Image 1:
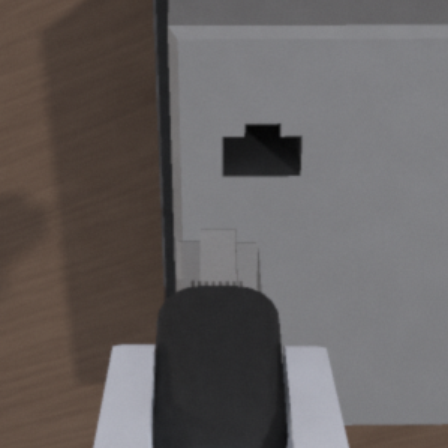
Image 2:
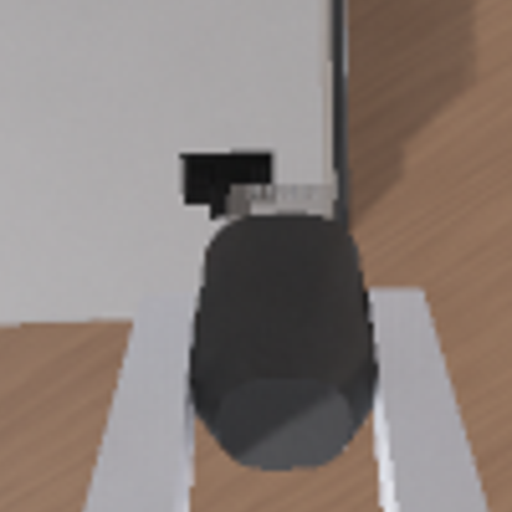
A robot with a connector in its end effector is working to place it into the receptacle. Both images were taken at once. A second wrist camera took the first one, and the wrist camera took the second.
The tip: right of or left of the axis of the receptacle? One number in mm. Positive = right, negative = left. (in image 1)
-7

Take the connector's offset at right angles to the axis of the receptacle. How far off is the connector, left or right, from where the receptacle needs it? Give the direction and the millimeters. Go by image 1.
7 mm left
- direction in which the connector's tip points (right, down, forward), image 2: [-0.02, -0.44, 0.90]
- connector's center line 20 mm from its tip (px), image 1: (218, 346)

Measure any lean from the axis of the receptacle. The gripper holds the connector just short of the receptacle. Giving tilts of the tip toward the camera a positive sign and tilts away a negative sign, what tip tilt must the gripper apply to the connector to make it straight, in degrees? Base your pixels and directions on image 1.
+2.1°

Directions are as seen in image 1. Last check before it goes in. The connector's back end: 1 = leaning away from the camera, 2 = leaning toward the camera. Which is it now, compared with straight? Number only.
2
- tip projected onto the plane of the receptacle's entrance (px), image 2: (281, 148)
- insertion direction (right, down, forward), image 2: [-0.02, -0.41, 0.91]
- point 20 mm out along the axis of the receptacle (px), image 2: (222, 238)

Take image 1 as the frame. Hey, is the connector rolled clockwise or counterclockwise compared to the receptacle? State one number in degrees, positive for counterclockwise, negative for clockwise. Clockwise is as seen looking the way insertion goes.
-1.1

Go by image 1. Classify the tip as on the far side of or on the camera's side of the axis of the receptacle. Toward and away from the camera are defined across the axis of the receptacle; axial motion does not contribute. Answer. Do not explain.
far side

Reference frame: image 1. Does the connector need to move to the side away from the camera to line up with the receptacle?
No
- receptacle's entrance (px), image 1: (262, 156)
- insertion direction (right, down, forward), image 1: [-0.02, -0.67, 0.74]
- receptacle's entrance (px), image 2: (228, 177)
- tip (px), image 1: (217, 260)
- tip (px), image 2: (281, 209)

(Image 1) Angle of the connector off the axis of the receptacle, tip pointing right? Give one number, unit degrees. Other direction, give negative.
-0.2
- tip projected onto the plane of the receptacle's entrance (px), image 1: (216, 178)
